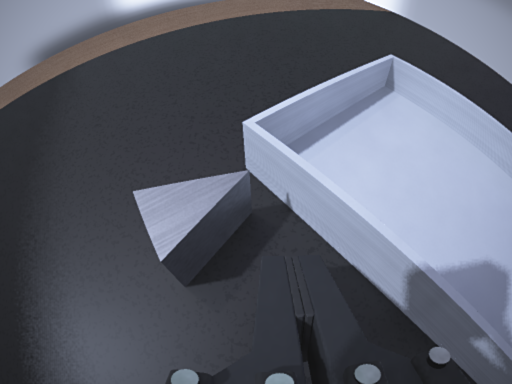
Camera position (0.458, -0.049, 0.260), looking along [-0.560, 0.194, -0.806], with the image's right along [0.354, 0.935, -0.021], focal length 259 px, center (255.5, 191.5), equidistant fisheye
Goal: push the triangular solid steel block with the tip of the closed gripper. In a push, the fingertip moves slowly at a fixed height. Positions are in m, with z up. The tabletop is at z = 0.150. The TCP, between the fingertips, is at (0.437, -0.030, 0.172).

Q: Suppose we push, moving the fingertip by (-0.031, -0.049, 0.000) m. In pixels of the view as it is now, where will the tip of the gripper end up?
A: (143, 245)

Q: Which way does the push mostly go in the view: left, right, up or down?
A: left

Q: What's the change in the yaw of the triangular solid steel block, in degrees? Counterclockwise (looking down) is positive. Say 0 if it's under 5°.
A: -47
